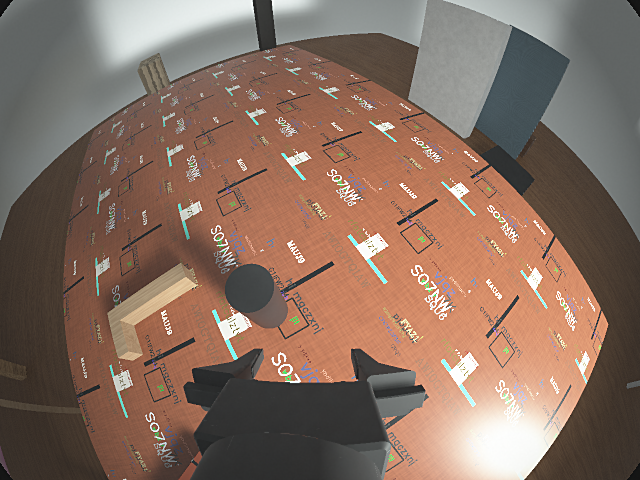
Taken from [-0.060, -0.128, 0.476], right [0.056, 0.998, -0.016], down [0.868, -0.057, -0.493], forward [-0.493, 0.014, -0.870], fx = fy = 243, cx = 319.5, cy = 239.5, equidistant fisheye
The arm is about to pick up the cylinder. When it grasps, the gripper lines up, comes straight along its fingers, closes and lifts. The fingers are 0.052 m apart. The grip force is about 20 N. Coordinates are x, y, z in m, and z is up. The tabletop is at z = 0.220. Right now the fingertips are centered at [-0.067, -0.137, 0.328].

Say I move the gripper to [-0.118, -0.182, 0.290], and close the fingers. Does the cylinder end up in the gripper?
Yes.

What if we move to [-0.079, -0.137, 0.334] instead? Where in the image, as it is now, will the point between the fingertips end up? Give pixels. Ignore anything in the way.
[305, 333]

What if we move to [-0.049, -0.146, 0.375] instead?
[279, 390]
